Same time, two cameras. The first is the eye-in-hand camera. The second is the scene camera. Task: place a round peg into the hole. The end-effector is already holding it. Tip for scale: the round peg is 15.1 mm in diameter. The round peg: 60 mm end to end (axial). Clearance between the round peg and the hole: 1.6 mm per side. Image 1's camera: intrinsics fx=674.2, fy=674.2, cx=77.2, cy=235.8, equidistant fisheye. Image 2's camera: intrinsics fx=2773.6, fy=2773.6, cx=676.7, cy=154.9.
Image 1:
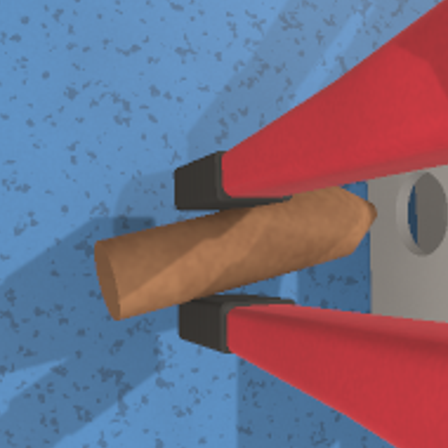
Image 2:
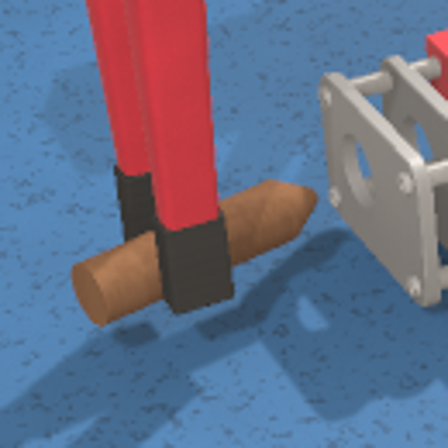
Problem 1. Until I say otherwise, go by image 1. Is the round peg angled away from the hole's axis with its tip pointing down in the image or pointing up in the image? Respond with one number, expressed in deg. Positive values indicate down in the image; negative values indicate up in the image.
-11.8
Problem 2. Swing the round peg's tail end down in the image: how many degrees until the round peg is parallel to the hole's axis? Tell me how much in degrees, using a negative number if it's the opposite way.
-11.8
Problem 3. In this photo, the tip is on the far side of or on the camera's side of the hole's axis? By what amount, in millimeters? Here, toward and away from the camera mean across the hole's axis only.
3.6 mm to the far side
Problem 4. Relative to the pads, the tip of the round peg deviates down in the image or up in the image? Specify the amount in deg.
11.8 degrees up
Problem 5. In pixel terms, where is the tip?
(371, 211)
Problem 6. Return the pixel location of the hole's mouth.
(420, 213)
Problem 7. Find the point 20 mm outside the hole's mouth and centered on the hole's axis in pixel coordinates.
(347, 214)
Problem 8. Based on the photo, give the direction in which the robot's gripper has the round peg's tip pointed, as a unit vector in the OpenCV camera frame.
[0.96, -0.23, 0.18]
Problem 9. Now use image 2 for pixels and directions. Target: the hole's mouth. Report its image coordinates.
(357, 171)
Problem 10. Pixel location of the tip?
(313, 195)
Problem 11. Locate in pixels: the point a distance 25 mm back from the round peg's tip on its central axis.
(222, 236)
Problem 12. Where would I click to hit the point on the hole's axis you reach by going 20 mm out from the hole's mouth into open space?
(277, 194)
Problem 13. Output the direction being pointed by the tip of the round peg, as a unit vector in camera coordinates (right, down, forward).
[0.75, -0.36, 0.55]
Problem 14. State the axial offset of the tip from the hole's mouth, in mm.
11.1
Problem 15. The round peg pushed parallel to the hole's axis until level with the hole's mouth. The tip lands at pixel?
(357, 182)
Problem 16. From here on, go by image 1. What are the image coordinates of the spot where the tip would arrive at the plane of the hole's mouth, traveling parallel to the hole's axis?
(410, 211)
